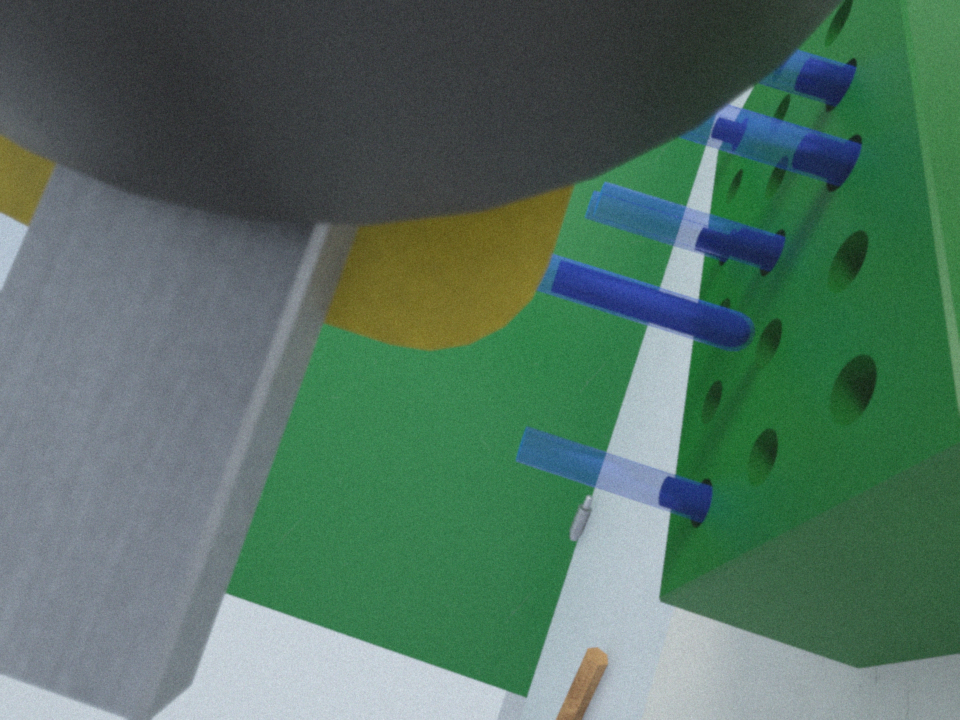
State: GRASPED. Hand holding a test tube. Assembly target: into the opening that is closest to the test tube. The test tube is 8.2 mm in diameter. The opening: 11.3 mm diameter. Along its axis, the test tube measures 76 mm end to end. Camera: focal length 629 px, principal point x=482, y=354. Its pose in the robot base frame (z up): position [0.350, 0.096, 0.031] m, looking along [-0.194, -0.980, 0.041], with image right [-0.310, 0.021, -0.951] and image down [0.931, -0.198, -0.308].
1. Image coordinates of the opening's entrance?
x=767, y=344
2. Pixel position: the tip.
x=752, y=337
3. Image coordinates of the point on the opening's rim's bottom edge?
x=757, y=369
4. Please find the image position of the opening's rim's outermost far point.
x=758, y=341
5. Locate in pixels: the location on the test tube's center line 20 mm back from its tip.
x=659, y=308
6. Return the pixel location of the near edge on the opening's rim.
x=778, y=347
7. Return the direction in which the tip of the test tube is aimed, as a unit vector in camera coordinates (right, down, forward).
[0.95, 0.31, -0.04]
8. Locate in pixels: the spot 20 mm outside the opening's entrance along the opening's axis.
x=675, y=314
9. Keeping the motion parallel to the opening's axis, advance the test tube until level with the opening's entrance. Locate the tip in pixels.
x=770, y=343
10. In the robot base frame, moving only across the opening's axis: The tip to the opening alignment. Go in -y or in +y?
-y
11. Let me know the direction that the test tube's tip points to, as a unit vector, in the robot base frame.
[0.00, 0.00, -1.00]
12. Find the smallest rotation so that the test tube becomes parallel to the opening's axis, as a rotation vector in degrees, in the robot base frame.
[0, 0, 0]
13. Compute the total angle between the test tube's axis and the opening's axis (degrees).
0
